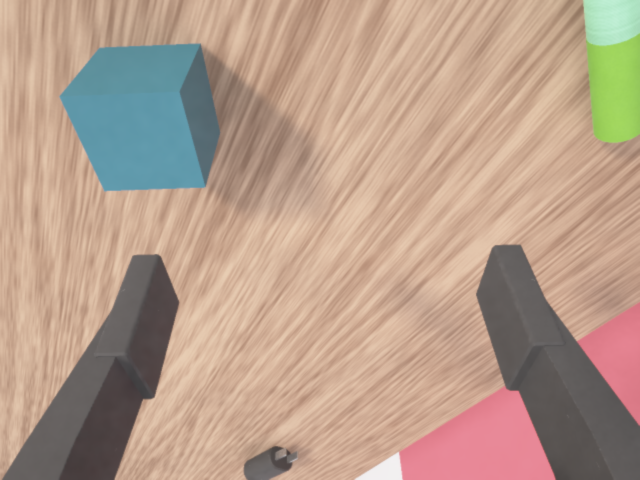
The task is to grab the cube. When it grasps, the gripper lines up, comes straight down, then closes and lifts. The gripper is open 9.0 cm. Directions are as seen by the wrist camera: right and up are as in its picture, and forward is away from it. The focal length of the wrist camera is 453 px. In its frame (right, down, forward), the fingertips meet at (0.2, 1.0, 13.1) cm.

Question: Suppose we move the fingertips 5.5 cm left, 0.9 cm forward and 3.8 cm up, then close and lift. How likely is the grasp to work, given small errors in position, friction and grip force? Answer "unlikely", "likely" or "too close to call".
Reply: unlikely

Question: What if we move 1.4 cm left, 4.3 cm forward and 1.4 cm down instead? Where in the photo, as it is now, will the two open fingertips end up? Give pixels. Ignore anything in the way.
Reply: (170, 305) and (405, 299)

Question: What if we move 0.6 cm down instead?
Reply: (171, 301) and (482, 293)

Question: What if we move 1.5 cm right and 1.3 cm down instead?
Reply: (221, 322) and (533, 314)

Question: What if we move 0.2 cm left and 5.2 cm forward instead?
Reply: (208, 268) and (431, 262)

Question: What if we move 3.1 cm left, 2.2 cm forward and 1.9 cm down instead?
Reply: (101, 329) and (368, 322)

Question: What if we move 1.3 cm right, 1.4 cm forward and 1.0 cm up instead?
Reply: (226, 245) and (507, 237)

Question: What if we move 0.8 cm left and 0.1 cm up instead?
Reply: (144, 276) and (455, 267)
